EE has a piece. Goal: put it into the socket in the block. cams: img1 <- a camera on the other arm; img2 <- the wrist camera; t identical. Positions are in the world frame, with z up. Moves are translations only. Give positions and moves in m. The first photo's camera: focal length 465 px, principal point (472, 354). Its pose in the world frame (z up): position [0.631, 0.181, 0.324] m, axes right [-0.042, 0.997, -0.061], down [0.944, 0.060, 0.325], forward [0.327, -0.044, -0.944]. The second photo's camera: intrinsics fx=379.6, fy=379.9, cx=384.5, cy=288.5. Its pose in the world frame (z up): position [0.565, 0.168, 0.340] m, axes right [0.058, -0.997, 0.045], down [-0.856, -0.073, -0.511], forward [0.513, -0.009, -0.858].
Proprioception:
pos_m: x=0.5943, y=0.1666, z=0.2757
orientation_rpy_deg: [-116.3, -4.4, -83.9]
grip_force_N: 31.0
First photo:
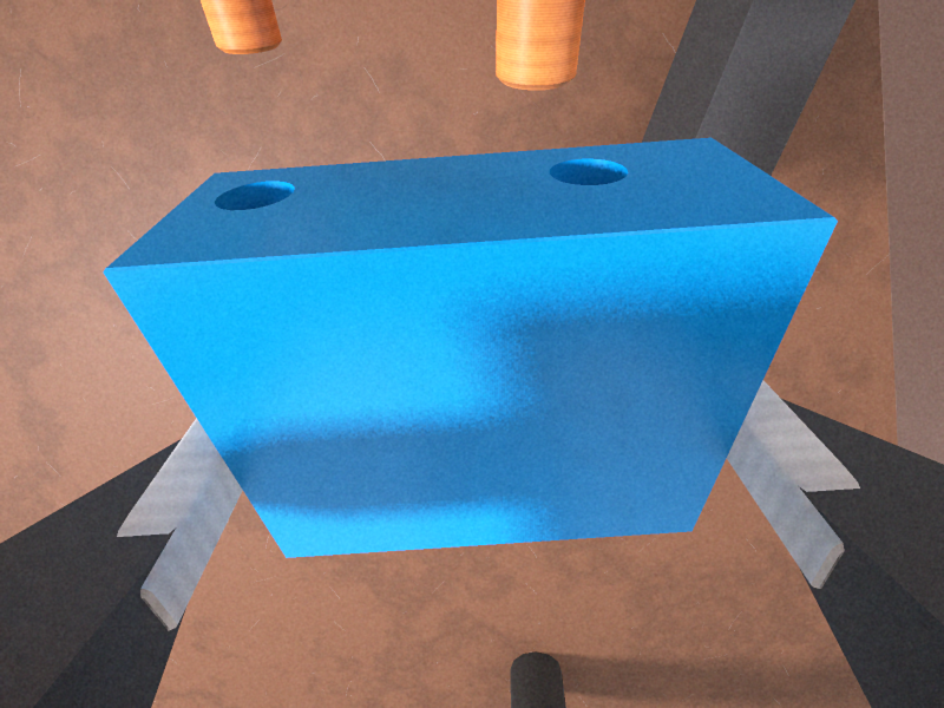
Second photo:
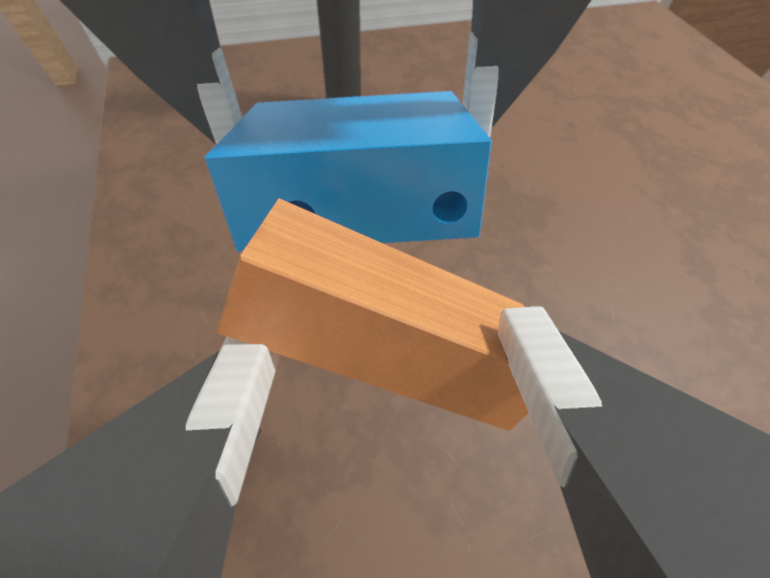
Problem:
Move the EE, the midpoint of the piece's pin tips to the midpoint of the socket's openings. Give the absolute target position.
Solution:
x=0.6070, y=0.1724, z=0.2793
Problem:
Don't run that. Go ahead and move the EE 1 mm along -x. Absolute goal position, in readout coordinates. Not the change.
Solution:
x=0.5933, y=0.1666, z=0.2757
